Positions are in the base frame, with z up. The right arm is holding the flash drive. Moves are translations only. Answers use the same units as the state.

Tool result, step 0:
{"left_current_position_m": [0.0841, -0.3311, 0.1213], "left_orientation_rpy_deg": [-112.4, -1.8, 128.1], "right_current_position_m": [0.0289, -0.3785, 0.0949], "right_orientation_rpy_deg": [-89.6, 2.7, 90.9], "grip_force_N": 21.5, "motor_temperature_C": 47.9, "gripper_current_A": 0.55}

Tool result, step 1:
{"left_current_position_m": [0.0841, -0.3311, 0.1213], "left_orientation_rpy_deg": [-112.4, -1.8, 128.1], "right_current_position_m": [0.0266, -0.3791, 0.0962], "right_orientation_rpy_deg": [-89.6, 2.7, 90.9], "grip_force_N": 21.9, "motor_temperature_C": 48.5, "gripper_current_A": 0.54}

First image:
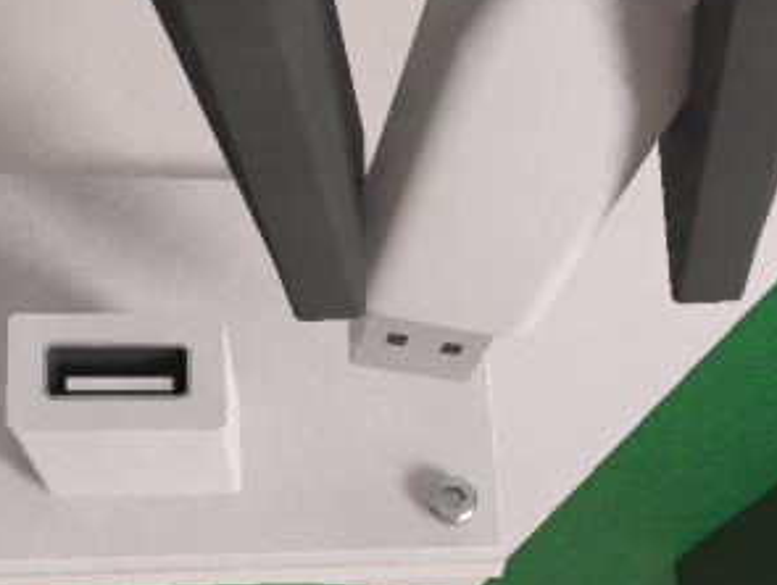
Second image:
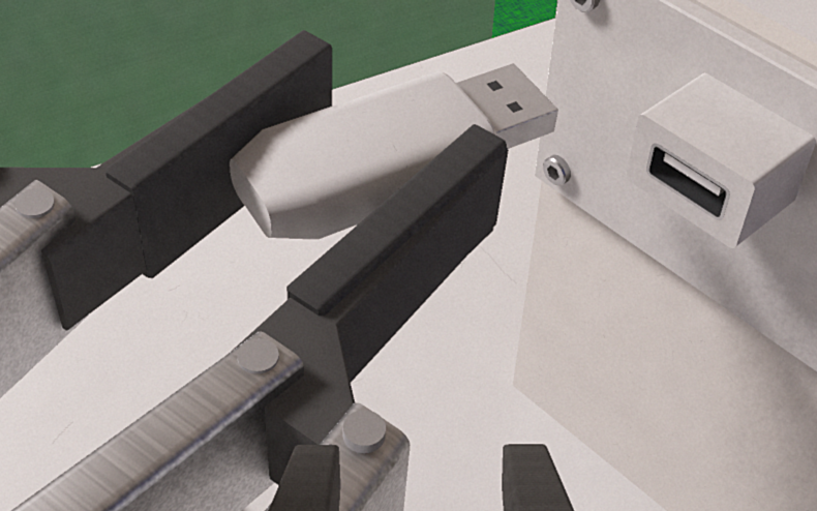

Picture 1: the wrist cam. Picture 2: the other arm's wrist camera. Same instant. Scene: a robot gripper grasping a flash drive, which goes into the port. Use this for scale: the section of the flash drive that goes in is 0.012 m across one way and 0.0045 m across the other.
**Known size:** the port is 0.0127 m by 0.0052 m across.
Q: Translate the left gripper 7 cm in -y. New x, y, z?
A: [0.0841, -0.4011, 0.1213]
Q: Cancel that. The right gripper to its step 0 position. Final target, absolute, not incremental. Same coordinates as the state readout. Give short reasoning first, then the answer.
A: Now at [0.0266, -0.3791, 0.0962]
Move by [0.0023, 0.0006, -0.0013]
x: 0.0266 + 0.0023 = 0.0289
y: -0.3791 + 0.0006 = -0.3785
z: 0.0962 - 0.0013 = 0.0949
=> [0.0289, -0.3785, 0.0949]
